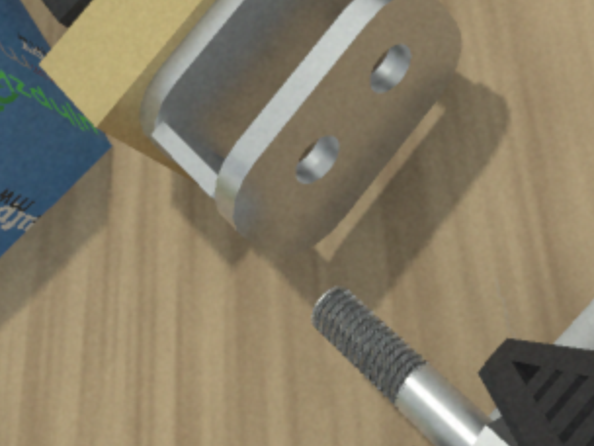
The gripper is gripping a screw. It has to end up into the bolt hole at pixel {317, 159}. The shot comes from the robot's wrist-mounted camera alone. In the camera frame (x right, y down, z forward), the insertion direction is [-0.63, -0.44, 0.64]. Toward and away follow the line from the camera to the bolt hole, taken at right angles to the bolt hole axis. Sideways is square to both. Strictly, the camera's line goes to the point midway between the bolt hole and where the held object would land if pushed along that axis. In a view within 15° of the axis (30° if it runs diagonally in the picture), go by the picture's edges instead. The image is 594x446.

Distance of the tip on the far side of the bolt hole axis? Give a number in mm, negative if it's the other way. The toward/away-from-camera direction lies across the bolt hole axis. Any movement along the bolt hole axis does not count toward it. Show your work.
Tip at x=328, y=305, bolt hole at x=317, y=159
Gap along the axis ≈ 11.7 mm
Pushed straight in, it lands at x=282, y=258
Its miss has a component of 39.7 px further from the camera
Scale that way ≈ 3.32 px/mm
Offset = 39.7 / 3.32 = 12.0 mm
Final answer: 12.0
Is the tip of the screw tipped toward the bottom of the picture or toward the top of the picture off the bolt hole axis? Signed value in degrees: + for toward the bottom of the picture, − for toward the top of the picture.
2
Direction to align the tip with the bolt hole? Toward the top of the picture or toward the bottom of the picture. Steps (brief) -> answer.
Tip at x=328, y=305, bolt hole at x=317, y=159
Gap along the axis ≈ 11.7 mm
Pushed straight in, it lands at x=282, y=258
Its miss has a component of 95.8 px toward the bottom of the picture
Scale that way ≈ 6.32 px/mm
Offset = 95.8 / 6.32 = 15.2 mm
Final answer: up
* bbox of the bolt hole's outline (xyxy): [295, 135, 339, 183]
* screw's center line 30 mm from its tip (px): x=474, y=443
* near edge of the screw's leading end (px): x=319, y=298
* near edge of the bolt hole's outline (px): x=307, y=148
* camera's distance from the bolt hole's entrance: 15.4 cm
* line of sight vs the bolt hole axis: 57°
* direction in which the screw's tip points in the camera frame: [-0.65, -0.41, 0.64]
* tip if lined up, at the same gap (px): x=367, y=203
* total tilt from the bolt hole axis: 2°
